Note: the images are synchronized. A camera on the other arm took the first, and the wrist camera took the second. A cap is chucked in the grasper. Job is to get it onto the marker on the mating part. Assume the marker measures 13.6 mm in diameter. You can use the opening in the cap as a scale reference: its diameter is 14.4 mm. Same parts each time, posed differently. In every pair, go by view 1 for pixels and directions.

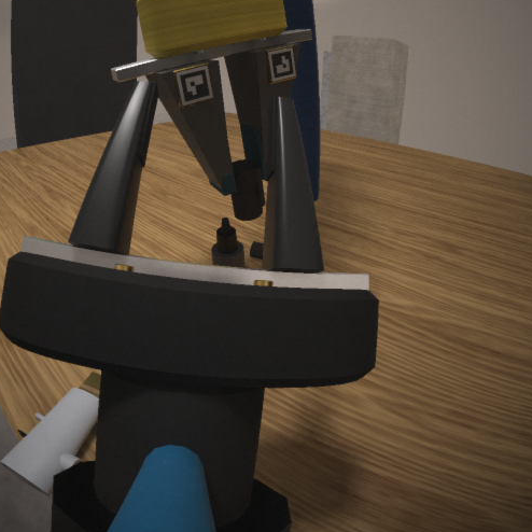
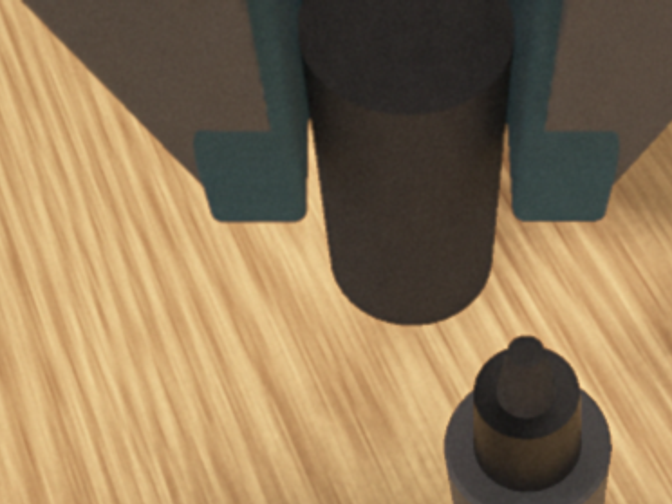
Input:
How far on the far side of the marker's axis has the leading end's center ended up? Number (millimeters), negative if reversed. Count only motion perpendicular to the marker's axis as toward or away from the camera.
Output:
-3

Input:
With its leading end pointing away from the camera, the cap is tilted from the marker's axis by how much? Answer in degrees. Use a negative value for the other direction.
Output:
+1

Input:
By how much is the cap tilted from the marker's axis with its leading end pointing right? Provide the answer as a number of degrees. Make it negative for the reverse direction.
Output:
+5
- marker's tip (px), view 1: (225, 219)

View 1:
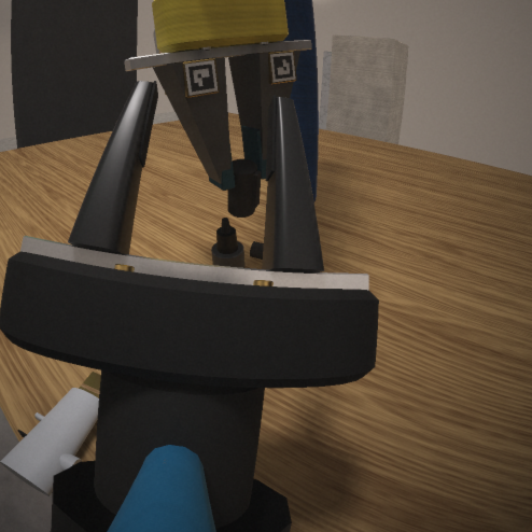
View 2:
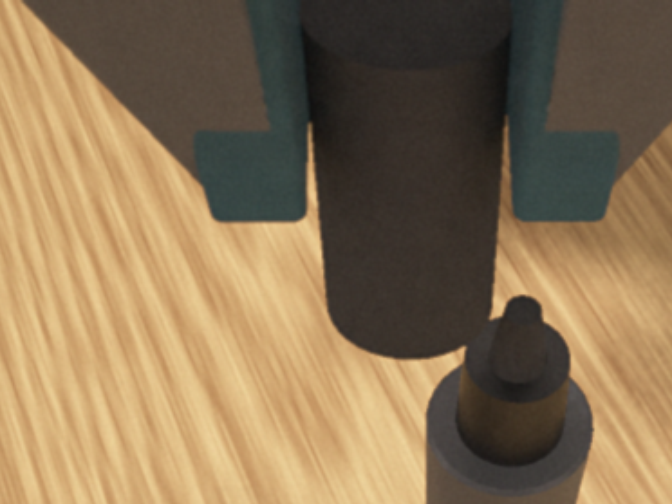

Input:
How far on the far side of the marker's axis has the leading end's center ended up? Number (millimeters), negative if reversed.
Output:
+6

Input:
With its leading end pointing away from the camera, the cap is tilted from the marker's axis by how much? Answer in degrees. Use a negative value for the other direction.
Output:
+9

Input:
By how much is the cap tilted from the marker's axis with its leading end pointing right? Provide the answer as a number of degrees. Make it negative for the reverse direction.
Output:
-4
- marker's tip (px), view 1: (225, 219)

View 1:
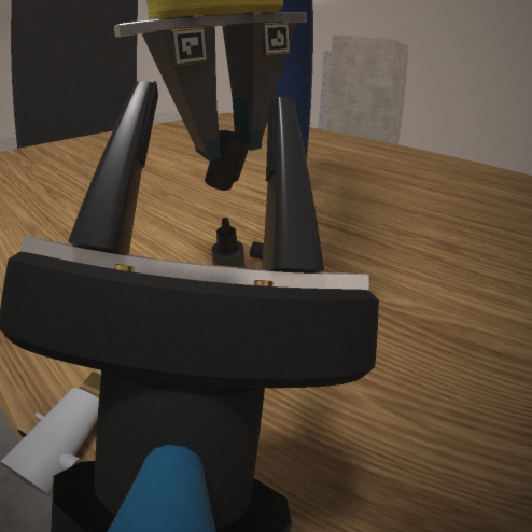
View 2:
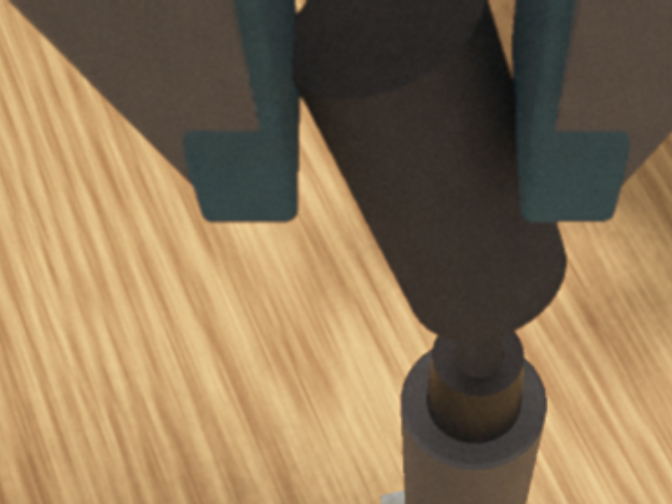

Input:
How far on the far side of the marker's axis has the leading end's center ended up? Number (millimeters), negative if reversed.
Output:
+7

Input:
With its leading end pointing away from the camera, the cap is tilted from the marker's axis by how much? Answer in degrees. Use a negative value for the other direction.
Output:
+1

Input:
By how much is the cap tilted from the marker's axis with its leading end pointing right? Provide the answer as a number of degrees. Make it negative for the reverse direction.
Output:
-20
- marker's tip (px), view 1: (225, 219)

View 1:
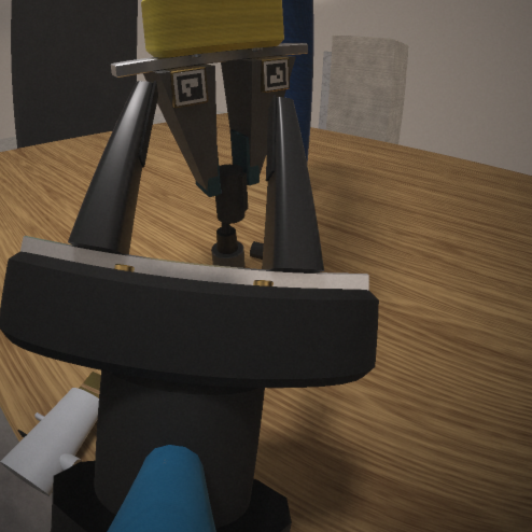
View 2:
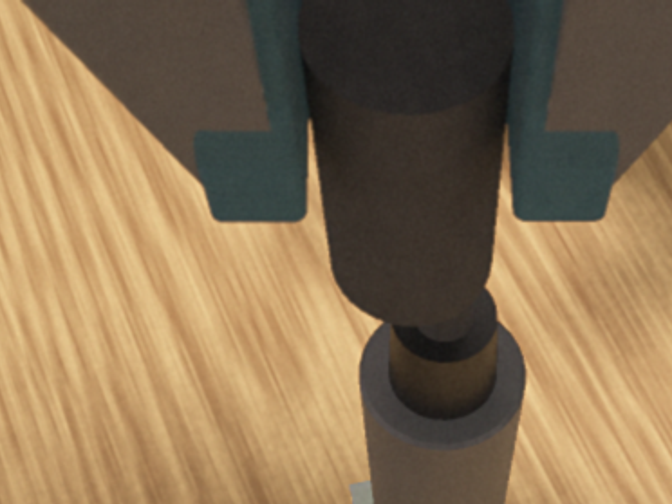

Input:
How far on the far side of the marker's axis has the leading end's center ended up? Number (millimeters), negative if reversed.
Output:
+1

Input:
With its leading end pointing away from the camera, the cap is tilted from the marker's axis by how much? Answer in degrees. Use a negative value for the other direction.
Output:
0

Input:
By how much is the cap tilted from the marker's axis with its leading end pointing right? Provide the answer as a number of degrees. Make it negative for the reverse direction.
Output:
0
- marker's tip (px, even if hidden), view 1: (225, 219)
